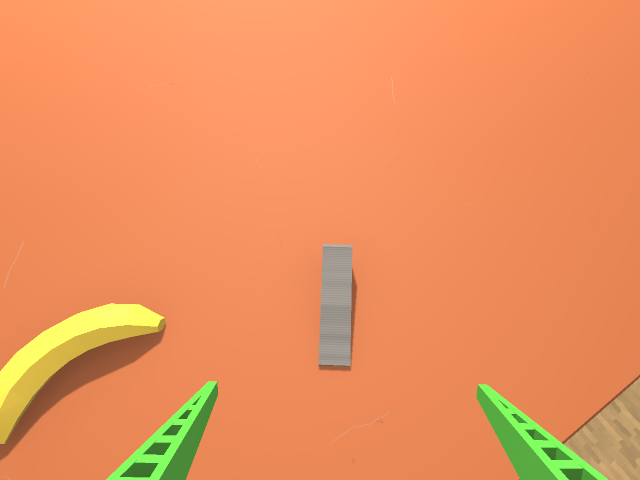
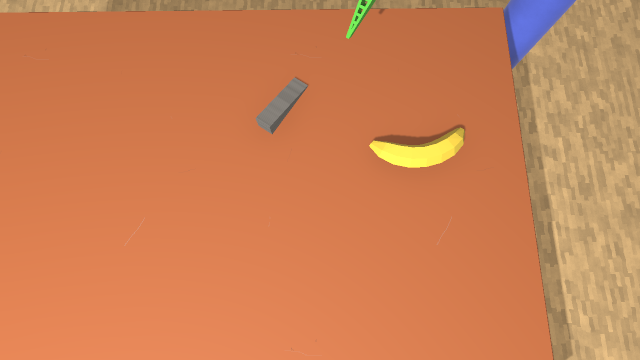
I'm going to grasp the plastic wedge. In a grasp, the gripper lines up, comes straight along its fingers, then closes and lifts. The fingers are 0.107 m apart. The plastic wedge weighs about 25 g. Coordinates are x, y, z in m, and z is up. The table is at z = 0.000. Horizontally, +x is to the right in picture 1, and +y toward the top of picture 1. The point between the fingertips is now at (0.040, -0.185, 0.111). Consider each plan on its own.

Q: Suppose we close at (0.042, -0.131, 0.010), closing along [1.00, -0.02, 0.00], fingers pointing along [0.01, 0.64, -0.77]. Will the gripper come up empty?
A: No.

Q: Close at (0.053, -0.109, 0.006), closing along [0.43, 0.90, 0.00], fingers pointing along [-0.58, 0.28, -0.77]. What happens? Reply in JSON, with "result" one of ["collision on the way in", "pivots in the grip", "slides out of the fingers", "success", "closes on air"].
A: {"result": "slides out of the fingers"}

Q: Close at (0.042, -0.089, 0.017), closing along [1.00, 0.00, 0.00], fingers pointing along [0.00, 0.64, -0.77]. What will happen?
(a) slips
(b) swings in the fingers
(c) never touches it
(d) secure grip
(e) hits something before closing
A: d

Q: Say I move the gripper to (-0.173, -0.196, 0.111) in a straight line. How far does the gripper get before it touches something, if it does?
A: All the way

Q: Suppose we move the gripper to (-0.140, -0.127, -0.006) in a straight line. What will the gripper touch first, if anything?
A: The banana

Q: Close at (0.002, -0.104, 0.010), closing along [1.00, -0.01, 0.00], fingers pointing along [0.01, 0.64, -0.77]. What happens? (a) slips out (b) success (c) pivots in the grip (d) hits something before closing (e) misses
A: b

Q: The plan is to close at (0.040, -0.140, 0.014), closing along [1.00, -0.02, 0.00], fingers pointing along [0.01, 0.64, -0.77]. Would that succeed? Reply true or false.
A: false

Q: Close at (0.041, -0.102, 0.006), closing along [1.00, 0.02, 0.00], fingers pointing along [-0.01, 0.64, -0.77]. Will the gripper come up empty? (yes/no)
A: no

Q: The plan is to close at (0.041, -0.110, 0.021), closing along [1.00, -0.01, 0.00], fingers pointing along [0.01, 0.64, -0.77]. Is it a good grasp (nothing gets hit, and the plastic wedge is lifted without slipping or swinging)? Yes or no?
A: No

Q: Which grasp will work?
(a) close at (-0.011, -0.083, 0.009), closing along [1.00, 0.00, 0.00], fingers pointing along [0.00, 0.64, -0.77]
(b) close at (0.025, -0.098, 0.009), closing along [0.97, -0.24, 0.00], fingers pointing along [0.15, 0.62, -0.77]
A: (b)

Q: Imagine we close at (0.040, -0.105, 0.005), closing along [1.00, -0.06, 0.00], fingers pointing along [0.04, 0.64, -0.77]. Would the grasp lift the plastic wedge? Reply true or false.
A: true

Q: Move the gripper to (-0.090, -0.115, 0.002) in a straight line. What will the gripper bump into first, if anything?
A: The banana
